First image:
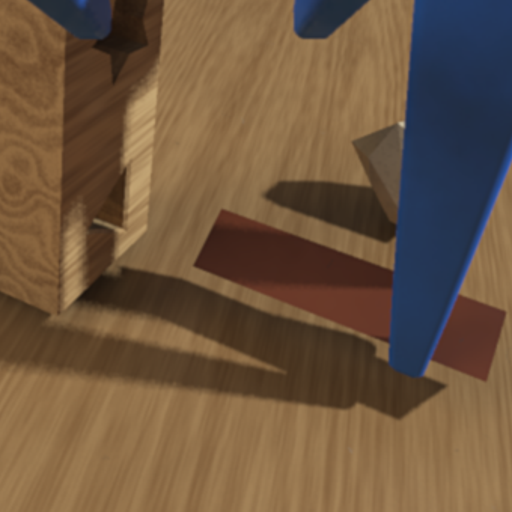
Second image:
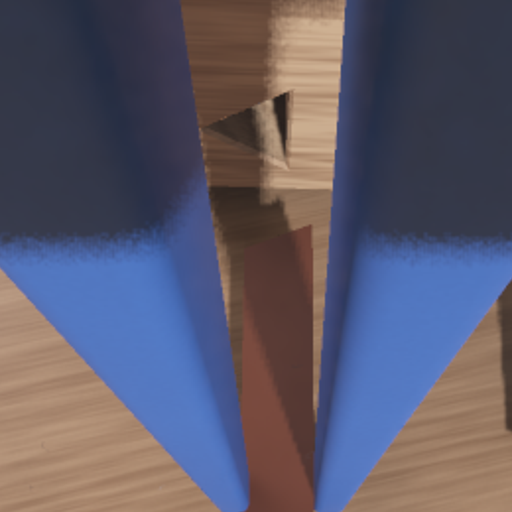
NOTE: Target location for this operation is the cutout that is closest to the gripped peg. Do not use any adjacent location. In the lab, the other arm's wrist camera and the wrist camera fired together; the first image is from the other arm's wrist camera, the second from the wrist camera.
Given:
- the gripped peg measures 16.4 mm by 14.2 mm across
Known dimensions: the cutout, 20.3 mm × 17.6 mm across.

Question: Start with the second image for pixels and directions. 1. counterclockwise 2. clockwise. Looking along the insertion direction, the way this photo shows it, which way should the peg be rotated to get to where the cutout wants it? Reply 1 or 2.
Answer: 2
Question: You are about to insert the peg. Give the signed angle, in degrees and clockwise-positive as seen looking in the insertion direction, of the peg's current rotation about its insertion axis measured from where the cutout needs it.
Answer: -2.6°
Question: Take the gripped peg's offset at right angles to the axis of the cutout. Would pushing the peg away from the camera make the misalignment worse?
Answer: Yes
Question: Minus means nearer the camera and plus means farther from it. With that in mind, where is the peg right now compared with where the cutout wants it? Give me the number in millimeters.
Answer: +5.5 mm
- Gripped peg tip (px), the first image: [210, 244]
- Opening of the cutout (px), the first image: [115, 207]
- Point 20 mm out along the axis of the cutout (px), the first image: [185, 234]
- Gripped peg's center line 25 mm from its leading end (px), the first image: [303, 280]
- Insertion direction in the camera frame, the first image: [-0.89, -0.26, 0.37]
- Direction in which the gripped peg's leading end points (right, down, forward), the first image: [-0.89, -0.26, 0.37]
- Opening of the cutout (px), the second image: [259, 131]
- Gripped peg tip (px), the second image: [289, 248]
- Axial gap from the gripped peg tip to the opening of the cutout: 2.41 cm
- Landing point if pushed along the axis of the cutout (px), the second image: [289, 151]
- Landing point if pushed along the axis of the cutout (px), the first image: [127, 213]
